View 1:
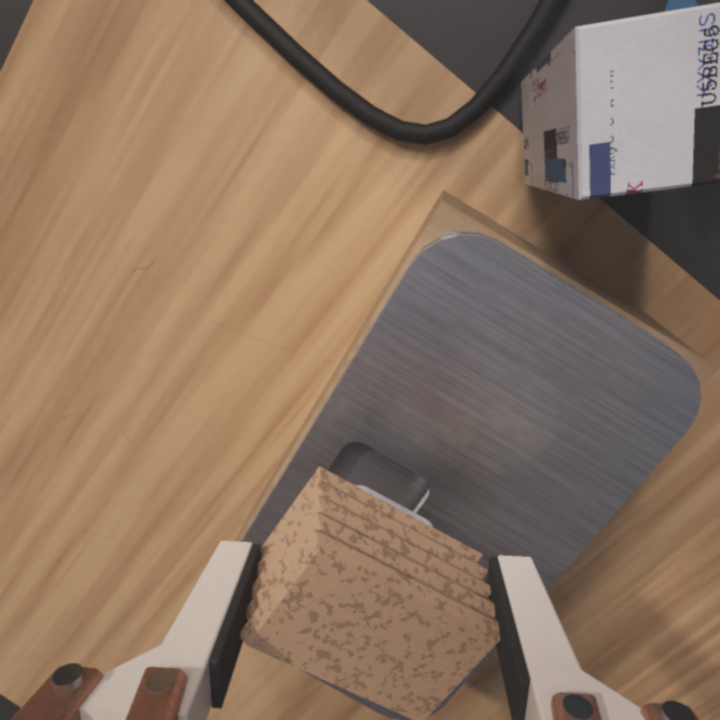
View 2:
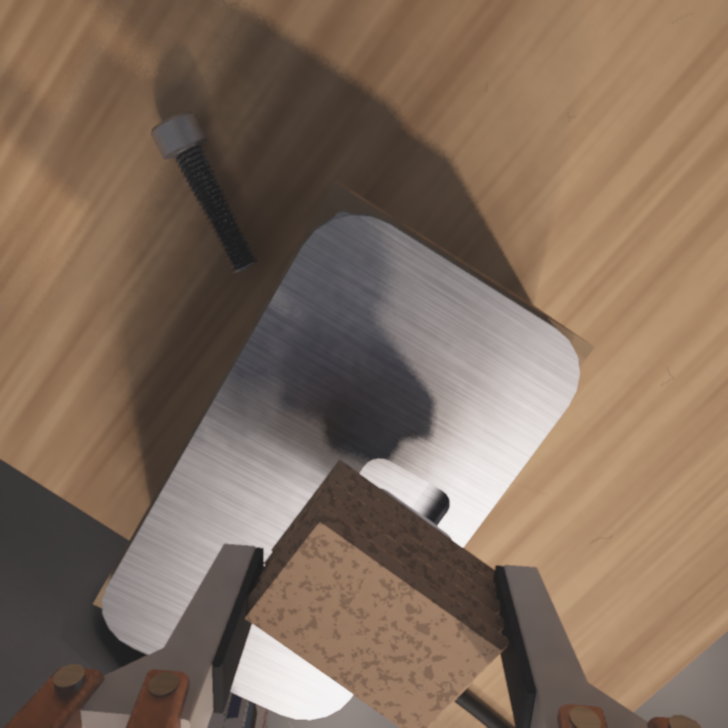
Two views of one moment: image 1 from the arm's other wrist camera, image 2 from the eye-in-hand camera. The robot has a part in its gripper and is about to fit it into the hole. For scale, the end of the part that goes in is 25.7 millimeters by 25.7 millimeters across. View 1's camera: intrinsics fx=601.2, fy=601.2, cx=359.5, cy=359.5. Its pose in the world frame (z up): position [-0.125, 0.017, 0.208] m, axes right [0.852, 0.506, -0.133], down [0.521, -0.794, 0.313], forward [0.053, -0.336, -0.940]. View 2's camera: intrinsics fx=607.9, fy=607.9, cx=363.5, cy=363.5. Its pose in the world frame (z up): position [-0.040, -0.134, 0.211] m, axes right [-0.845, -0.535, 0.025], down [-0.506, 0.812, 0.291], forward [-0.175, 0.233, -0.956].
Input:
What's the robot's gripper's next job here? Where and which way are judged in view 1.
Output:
Tilt the part's back end 9.9° left, pivoting on its leading end. Twist it 3.4° counterclockwise, as seen from its back end. Shift the part 2 mm left and 1 mm towards the camera. Then push it straight in.
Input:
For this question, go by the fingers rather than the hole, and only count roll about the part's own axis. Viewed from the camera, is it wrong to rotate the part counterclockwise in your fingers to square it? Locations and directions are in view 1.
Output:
No
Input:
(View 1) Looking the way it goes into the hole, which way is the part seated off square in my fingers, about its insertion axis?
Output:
Clockwise
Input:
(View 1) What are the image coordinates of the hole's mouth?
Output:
(368, 496)
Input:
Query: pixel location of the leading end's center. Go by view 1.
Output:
(367, 538)
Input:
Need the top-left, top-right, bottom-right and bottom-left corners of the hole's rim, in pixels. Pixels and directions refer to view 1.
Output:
(350, 435), (436, 485), (385, 554), (303, 507)
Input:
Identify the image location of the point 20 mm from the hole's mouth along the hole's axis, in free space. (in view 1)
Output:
(358, 540)
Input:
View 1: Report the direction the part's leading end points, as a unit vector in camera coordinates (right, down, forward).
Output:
[-0.03, -0.36, 0.93]
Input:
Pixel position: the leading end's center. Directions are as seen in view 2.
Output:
(386, 547)
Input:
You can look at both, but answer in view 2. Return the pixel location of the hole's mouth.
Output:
(389, 514)
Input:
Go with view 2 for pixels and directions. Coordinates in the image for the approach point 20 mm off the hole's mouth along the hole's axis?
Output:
(395, 558)
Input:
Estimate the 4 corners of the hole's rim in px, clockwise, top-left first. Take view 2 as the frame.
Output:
(373, 452), (457, 498), (404, 571), (322, 529)
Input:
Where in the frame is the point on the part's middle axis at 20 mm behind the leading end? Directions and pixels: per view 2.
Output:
(376, 596)
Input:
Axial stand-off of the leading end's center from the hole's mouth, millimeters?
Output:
17 mm
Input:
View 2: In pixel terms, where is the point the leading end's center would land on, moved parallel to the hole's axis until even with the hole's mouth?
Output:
(382, 510)
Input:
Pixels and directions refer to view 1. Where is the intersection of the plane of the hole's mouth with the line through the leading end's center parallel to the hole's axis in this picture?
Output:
(375, 501)
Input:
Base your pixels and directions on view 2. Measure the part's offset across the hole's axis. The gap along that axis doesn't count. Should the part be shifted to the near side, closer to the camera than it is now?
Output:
No
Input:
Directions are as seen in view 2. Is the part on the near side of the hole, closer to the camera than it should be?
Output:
Yes
